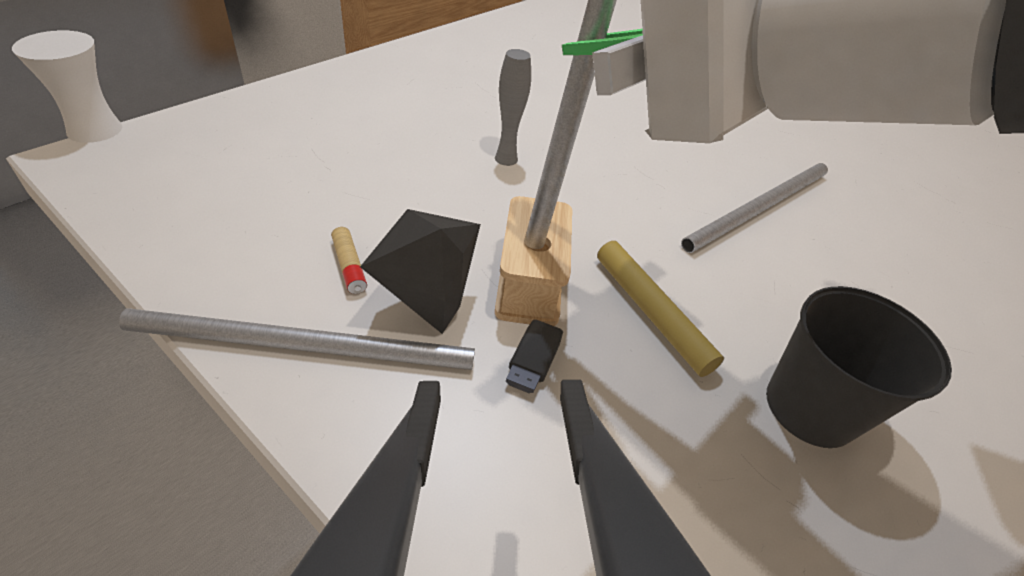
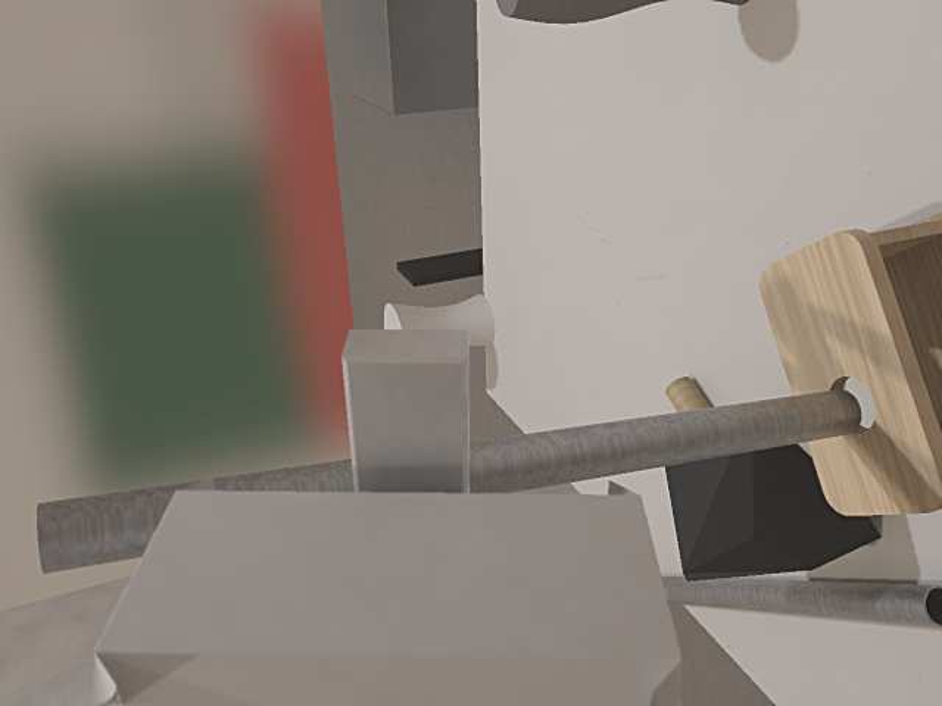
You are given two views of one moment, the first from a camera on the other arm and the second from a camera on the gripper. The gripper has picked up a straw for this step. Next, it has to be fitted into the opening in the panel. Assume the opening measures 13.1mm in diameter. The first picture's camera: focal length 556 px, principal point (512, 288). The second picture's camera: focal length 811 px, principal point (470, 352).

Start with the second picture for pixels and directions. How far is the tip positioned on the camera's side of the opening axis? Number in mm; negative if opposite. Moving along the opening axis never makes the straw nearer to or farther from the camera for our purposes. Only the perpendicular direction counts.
-2.4
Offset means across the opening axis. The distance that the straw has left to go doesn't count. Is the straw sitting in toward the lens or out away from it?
out
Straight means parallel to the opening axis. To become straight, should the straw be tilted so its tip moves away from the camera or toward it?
It should be tilted so its tip moves toward the camera.
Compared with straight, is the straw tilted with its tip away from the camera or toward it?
It's tilted with its tip away from the camera.
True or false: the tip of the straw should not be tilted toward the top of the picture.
False
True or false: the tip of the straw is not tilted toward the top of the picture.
True
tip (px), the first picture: (534, 242)
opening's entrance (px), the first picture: (538, 242)
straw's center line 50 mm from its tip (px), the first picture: (559, 153)
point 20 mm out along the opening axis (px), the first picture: (544, 211)
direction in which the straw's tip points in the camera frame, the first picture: [-0.20, 0.74, 0.64]
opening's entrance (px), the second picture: (851, 404)
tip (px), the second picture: (842, 412)
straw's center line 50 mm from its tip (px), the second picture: (661, 440)
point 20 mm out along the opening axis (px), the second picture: (780, 424)
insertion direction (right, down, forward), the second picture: [0.92, -0.19, 0.33]
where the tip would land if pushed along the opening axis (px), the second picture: (845, 411)
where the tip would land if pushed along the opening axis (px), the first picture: (533, 243)
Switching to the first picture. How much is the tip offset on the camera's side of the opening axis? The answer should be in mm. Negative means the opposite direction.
1.3
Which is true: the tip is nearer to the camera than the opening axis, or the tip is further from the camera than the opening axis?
nearer
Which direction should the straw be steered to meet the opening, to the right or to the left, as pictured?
It should be steered to the right.
